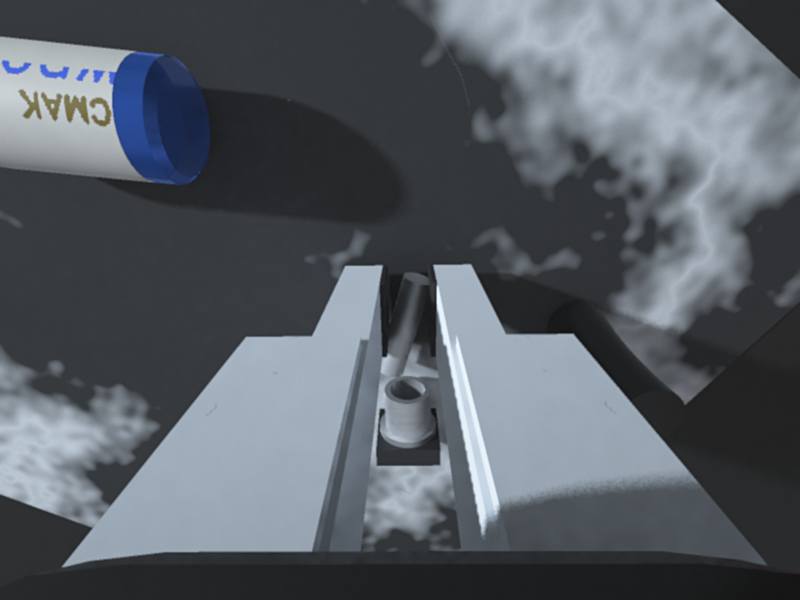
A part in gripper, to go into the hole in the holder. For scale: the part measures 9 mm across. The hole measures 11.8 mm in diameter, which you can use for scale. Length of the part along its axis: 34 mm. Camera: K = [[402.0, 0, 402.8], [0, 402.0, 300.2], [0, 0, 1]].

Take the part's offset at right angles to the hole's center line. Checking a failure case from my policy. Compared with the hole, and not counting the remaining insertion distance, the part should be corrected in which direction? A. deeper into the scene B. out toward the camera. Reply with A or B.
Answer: B
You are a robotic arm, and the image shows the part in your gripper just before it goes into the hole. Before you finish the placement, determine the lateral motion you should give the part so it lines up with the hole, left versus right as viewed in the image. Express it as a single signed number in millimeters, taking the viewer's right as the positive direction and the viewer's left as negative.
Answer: +6 mm
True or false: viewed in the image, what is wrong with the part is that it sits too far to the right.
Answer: False
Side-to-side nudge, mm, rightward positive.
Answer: 6 mm
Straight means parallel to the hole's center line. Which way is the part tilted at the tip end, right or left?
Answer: Left
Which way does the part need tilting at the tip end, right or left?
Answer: Right
